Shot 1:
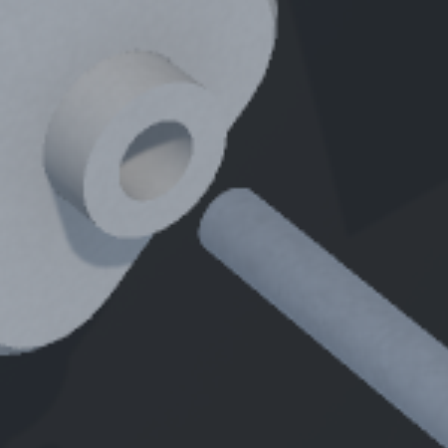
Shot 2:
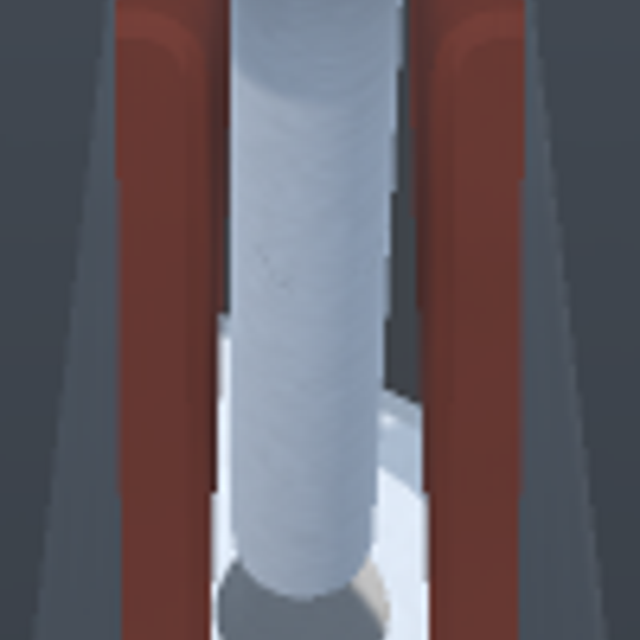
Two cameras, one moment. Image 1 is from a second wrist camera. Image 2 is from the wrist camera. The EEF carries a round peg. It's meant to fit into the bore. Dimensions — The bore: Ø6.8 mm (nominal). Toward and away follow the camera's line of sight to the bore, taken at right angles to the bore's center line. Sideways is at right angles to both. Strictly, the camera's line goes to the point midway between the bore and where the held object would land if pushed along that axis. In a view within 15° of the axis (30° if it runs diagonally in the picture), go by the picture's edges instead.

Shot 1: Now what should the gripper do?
It's lined up and straight, so guide it straight in.
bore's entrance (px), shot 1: [156, 161]
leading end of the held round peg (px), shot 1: [228, 219]
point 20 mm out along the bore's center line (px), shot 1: [324, 296]
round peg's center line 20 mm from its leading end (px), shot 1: [403, 363]
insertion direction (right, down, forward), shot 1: [-0.68, -0.55, 0.49]
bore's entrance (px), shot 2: [302, 611]
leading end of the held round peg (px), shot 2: [303, 528]
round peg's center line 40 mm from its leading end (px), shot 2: [313, 77]
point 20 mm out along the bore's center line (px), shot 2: [300, 417]
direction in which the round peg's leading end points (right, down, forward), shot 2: [-0.01, 0.54, 0.84]
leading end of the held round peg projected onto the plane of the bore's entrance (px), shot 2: [303, 610]
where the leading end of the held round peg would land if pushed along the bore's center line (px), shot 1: [156, 161]
